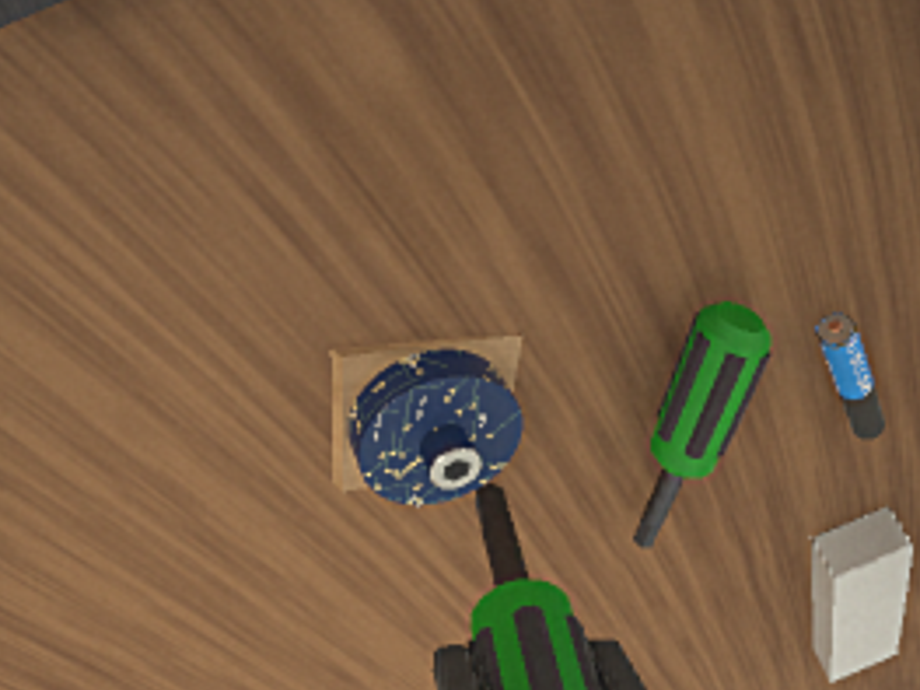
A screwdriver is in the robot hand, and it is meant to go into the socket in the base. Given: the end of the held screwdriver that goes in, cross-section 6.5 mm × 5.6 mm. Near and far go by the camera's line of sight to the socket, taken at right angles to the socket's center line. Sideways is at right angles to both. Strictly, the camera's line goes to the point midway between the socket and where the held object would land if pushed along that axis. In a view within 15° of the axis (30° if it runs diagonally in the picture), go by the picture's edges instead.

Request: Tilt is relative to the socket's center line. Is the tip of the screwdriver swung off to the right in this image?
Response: Yes.

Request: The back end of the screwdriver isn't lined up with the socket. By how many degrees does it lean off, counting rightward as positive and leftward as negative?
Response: -7°

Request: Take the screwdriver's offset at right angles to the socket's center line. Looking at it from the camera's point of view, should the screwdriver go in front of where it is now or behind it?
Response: behind

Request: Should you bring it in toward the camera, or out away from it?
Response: Out away from it

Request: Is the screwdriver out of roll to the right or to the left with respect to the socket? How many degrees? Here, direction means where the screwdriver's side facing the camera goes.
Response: Hard to tell from this view: probably between 14° left and 28° right. I'd look again from closer, or from another side.

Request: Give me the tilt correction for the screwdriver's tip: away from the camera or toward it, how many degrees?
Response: Toward the camera, 12°

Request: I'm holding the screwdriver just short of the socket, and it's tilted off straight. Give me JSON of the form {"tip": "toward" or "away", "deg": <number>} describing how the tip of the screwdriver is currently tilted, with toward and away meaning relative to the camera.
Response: {"tip": "away", "deg": 12}

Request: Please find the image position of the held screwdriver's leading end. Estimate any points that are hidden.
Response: (488, 493)

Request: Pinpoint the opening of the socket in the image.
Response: (456, 470)

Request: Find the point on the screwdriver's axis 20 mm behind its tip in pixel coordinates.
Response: (506, 561)

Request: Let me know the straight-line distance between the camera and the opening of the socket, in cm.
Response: 20.0 cm

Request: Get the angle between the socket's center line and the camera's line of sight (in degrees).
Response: 49

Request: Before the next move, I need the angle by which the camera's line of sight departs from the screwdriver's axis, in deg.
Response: 40

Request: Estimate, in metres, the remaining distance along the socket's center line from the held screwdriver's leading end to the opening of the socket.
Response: 0.0172 m

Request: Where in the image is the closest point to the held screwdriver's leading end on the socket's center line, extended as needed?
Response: (483, 526)

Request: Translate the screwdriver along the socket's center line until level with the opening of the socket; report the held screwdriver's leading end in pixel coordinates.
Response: (460, 437)
